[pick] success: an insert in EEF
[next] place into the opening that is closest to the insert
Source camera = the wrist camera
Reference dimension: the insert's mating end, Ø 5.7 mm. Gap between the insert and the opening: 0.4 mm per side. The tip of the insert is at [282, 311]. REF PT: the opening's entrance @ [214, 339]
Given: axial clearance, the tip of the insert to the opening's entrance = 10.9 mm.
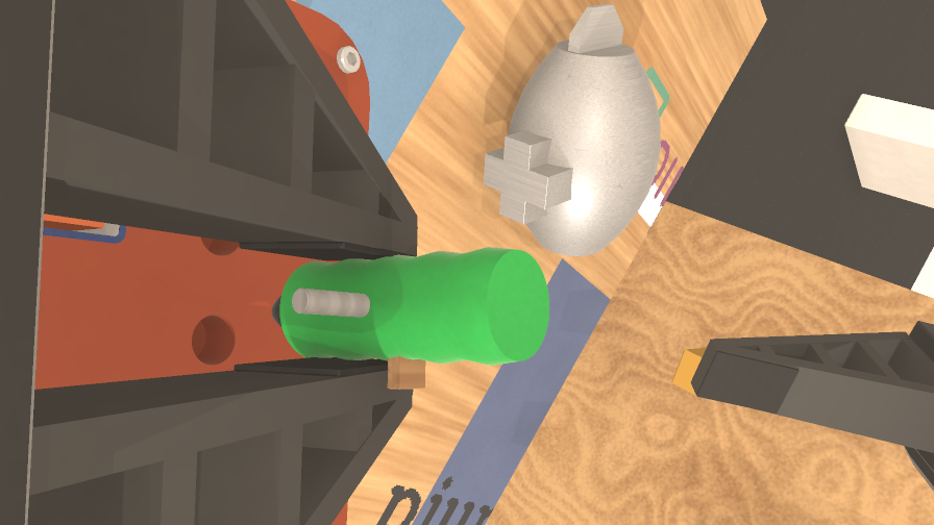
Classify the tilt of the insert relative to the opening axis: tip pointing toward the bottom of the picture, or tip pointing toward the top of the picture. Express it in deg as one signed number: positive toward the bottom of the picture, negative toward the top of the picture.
2

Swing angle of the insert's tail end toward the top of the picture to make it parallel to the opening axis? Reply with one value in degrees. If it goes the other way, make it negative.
-2

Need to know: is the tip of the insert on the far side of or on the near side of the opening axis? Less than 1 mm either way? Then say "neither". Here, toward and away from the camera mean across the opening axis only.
far side

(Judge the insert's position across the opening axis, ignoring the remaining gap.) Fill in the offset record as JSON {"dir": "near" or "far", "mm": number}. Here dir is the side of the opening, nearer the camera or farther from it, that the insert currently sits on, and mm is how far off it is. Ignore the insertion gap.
{"dir": "far", "mm": 2.0}

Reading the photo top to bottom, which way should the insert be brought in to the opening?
Toward the bottom

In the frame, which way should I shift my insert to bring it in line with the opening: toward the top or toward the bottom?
bottom
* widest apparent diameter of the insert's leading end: 26 px
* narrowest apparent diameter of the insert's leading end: 21 px
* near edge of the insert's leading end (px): [271, 310]
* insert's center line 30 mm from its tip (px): [474, 306]
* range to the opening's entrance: 11.0 cm
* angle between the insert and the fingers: 70°
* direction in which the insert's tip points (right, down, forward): [-0.79, 0.05, 0.61]
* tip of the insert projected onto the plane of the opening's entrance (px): [229, 309]
